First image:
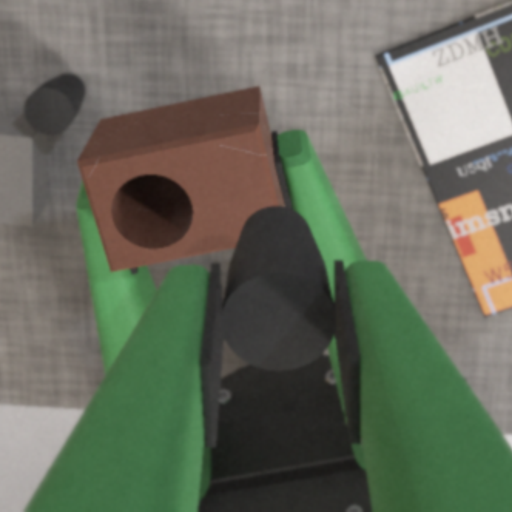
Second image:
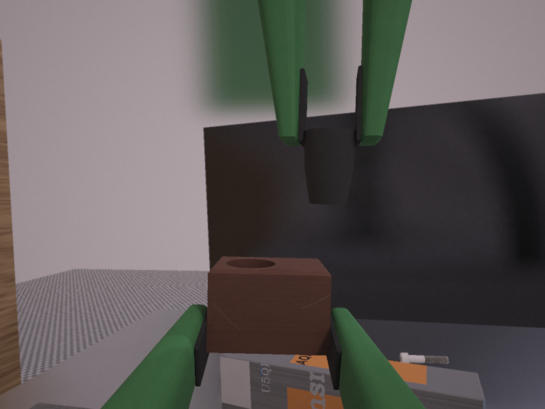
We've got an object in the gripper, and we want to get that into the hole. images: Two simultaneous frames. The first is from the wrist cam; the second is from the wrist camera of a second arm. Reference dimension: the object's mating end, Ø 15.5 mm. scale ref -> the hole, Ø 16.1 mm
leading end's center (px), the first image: [276, 237]
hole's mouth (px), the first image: [152, 212]
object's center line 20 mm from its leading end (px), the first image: [278, 310]
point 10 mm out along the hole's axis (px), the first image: [144, 237]
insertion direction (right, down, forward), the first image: [0.01, -0.27, 0.96]
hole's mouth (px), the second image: [250, 263]
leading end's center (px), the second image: [327, 203]
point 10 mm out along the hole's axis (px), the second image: [251, 232]
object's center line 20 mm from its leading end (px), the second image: [329, 140]
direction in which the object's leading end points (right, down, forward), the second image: [-0.02, 1.00, 0.07]
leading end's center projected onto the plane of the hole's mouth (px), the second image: [325, 264]
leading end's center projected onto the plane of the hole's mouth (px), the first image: [274, 186]
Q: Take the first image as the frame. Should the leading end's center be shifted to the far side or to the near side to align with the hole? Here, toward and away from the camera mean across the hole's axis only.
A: far side
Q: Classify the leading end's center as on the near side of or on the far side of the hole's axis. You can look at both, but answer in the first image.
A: near side
